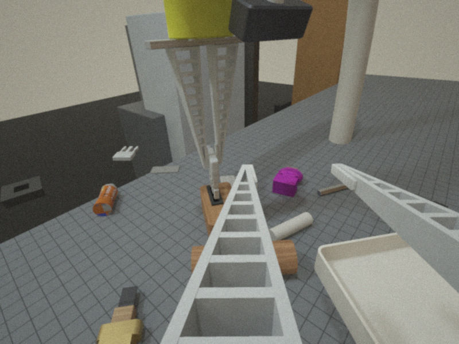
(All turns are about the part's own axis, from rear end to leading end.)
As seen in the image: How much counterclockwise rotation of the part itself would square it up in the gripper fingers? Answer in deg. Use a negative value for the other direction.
19
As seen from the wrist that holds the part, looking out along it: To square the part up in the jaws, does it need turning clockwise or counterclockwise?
Counterclockwise
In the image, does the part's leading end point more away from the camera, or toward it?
Away
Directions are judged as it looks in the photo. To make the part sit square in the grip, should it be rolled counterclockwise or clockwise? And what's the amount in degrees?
Counterclockwise, 19°
